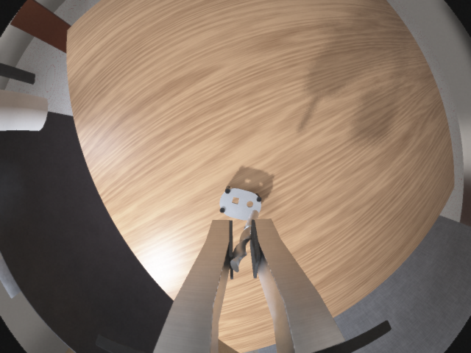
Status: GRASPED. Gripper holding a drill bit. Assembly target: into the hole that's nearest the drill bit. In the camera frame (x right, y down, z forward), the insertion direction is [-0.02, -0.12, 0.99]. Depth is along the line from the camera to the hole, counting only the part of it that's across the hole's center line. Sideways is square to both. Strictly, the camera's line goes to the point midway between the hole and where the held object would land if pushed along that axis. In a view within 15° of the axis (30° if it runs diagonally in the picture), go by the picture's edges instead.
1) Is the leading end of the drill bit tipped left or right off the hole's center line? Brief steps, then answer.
Leading end at (254, 213)
50 mm back along its center line: (244, 242)
If it were straight, that would be at (265, 242)
The difference has a component of 20.0 px left
At about 1.78 px/mm, that's 20.0 / 1.78 = 11.2 mm
Its back end leans asin(11.2 / 50) = 13° that way, so its leading end points right
=> Right
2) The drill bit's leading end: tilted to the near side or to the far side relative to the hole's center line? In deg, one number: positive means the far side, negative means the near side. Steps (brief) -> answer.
Leading end at (254, 213)
50 mm back along its center line: (244, 242)
If it were straight, that would be at (265, 242)
The difference has a component of 6.6 px to the near side
At about 1.5 px/mm, that's 6.6 / 1.5 = 4.4 mm
Its back end leans asin(4.4 / 50) = 5° that way, so its leading end points to the far side
=> 5
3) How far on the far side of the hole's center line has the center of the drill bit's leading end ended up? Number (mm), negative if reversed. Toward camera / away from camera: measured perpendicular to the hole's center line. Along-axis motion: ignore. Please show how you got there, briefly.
Leading end at (254, 213), hole at (250, 204)
Gap along the axis ≈ 45.6 mm
Pushed straight in, it lands at (249, 199)
Its miss has a component of 4.4 px to the near side
Scale that way ≈ 0.87 px/mm
Offset = 4.4 / 0.87 = 5.1 mm
=> -5.1
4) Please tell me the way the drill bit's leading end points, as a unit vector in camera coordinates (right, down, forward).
[0.22, -0.12, 0.97]
